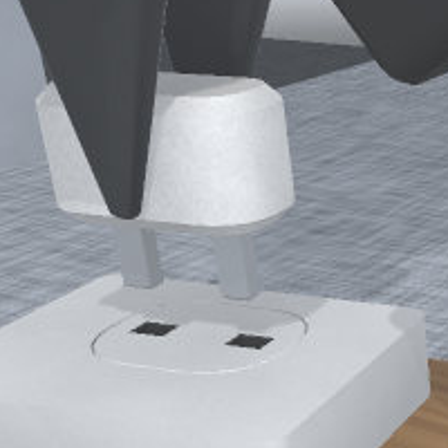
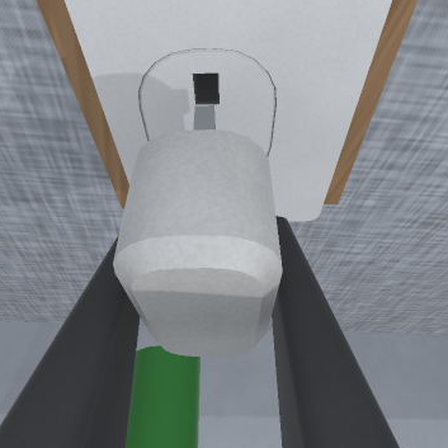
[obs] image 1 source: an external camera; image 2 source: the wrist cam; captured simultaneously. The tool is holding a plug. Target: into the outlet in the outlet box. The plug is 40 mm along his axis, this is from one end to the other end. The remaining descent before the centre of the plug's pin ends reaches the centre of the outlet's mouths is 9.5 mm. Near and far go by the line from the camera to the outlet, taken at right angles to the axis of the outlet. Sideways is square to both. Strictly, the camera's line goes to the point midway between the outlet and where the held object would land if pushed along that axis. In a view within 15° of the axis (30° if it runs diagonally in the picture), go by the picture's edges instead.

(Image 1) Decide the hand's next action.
It's lined up and straight, so guide it straight in.
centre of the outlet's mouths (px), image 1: (201, 335)
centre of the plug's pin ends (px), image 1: (192, 290)
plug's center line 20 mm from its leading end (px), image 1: (175, 192)
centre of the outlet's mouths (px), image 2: (209, 128)
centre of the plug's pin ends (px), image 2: (208, 155)
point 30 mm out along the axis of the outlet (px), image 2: (206, 224)
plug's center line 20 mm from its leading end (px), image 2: (206, 223)
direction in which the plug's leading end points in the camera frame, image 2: [0.00, -0.79, 0.61]
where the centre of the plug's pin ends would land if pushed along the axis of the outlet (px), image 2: (209, 129)
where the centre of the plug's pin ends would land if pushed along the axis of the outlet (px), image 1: (199, 334)
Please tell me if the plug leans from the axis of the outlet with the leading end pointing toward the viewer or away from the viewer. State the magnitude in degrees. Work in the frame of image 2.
0.1° toward
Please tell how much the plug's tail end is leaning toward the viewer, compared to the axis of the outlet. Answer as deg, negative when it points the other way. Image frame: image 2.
-0.1
